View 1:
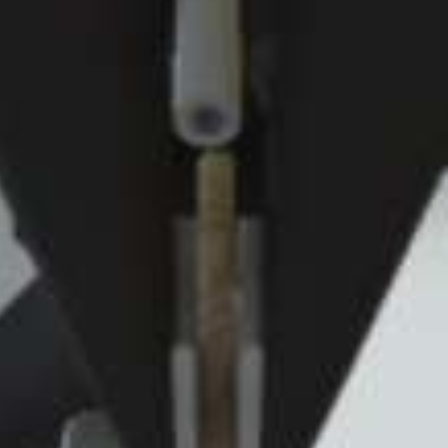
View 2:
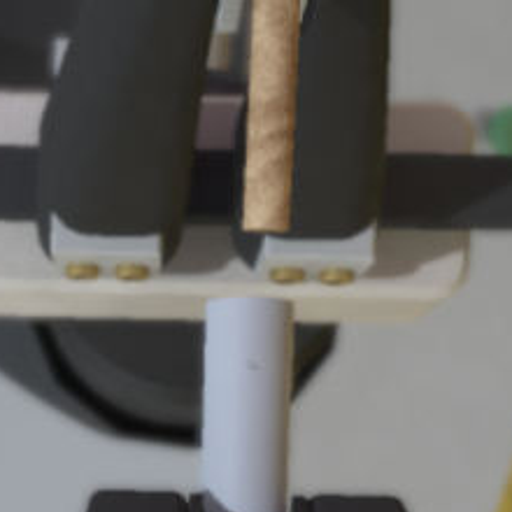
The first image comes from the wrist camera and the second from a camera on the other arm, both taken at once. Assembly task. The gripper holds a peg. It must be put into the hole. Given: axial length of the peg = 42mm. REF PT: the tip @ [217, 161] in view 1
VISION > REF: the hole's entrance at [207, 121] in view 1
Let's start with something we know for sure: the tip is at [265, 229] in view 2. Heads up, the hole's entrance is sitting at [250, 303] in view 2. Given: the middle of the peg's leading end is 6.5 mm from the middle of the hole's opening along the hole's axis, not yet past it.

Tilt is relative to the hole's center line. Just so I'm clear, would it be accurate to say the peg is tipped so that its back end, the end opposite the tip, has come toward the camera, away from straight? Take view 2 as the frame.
Yes
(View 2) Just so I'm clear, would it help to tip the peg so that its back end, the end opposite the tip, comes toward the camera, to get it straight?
No
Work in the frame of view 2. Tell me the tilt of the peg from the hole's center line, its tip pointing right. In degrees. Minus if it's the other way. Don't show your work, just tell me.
-1
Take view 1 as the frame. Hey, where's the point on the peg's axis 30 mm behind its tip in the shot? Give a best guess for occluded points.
[217, 394]
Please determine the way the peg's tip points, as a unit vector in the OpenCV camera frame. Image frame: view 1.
[0.00, -0.90, 0.43]
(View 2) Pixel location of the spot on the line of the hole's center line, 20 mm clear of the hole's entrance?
[257, 74]
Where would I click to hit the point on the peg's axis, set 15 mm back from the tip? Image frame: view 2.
[274, 49]
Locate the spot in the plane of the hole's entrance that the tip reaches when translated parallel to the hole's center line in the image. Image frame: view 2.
[263, 303]
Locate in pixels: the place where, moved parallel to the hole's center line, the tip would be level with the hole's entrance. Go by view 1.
[217, 121]
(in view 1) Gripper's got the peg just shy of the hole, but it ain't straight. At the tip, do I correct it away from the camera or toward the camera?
Away
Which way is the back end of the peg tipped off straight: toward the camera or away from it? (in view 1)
The back end is tipped away from the camera.
